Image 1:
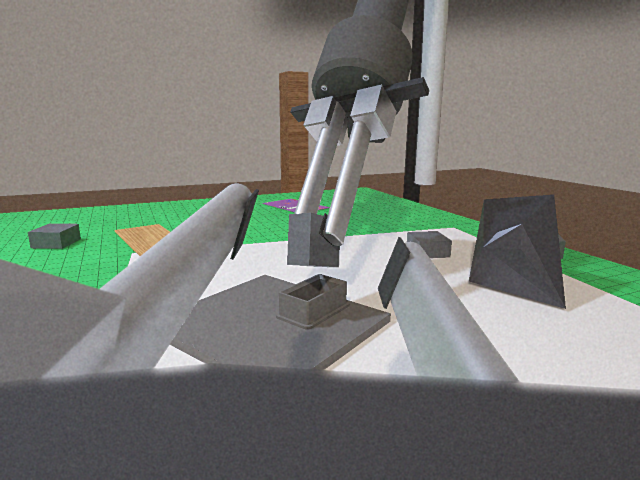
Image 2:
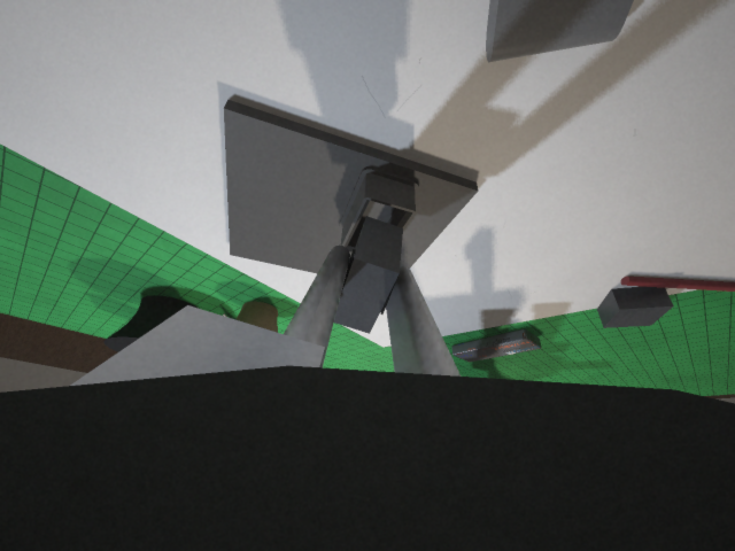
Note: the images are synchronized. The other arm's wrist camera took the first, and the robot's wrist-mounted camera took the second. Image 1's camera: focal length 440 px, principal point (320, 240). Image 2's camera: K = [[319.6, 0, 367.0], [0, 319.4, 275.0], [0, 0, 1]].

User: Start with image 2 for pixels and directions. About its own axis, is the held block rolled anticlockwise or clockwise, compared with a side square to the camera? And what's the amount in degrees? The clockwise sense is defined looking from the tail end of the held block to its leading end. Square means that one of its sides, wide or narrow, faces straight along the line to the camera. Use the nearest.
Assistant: 8° clockwise
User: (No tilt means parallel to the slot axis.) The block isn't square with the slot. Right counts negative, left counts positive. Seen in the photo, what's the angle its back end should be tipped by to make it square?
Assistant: -5°
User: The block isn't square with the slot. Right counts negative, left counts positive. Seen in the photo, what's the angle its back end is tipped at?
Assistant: 5°
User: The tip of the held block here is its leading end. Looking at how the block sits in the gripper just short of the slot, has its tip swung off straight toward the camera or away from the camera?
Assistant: Its tip has swung 21° away from the camera.
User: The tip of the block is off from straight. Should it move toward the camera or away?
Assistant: toward
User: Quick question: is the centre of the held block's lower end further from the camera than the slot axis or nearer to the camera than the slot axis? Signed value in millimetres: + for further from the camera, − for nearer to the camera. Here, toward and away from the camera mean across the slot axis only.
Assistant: -1.6
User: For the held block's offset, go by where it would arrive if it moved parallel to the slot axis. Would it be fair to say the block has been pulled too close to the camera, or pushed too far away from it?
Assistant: pulled
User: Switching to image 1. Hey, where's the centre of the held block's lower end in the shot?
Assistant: (313, 266)
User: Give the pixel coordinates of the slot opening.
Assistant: (313, 286)
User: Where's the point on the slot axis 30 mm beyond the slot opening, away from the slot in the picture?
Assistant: (313, 241)
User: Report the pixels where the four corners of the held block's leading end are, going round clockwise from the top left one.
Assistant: (286, 264), (309, 265), (339, 267), (318, 267)
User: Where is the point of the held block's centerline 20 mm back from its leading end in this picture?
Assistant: (315, 234)
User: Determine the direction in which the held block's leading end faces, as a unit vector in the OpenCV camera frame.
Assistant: [-0.04, 1.00, -0.08]
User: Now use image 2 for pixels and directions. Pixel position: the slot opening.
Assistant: (374, 233)
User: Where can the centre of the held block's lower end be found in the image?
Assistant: (372, 253)
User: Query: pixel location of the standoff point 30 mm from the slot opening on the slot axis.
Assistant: (372, 287)
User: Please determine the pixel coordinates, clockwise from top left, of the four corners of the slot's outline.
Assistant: (369, 204), (407, 214), (378, 256), (347, 248)
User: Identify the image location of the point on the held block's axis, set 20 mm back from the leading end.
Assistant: (366, 281)
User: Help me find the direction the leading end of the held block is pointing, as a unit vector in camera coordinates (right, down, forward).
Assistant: [0.13, -0.61, 0.78]
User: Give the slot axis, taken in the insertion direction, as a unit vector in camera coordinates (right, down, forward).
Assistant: [0.05, -0.85, 0.52]
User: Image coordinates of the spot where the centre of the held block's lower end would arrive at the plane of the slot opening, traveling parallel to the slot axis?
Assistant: (373, 230)
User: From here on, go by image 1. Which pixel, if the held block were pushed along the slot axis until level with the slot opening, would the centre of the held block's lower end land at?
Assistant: (313, 285)
